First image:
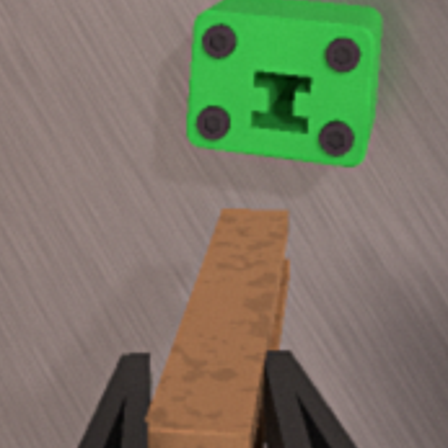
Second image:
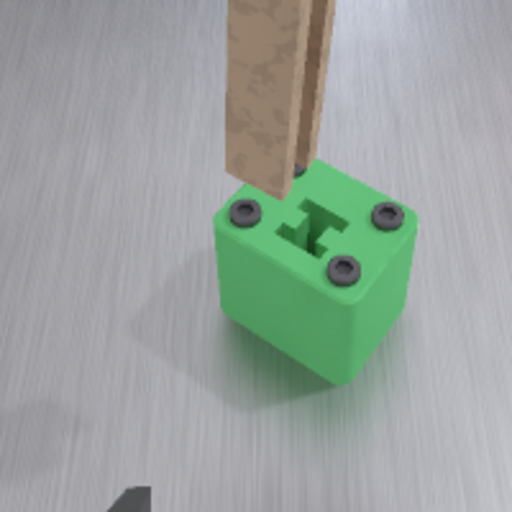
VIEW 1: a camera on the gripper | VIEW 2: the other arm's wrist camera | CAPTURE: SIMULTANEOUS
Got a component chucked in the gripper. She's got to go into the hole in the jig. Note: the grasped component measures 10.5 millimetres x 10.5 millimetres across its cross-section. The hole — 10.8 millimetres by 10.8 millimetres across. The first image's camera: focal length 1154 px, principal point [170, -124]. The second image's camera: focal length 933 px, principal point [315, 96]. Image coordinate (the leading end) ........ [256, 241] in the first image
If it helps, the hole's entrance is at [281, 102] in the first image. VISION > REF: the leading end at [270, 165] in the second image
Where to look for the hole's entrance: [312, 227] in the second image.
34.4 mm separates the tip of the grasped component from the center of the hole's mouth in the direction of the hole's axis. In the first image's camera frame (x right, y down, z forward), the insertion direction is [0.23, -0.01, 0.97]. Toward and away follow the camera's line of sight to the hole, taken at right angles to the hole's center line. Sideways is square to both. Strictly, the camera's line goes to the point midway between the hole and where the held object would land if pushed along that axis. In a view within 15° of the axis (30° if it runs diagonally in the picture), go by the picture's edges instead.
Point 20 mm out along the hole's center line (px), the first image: [265, 125]
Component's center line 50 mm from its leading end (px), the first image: [221, 384]
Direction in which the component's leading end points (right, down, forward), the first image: [0.15, -0.02, 0.99]
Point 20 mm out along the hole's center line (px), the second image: [314, 160]
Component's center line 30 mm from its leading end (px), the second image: [281, 28]
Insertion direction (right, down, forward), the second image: [-0.02, 0.71, 0.71]
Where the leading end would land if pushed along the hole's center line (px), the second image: [272, 286]
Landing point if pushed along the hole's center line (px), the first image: [284, 184]
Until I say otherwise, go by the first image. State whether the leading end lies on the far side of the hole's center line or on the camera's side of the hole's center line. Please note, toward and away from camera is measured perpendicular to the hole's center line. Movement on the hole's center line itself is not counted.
Far side
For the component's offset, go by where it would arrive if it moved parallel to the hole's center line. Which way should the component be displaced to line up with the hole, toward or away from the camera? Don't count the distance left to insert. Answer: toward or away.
toward
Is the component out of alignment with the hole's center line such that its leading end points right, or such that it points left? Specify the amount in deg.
Left, 4°
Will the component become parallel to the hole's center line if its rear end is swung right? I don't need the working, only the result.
No
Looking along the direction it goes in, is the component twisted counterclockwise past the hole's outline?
Yes.
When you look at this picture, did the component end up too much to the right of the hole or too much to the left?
right
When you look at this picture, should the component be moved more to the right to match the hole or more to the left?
left
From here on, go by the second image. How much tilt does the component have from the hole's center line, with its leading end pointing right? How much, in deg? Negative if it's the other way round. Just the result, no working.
-3
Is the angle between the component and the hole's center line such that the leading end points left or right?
Left
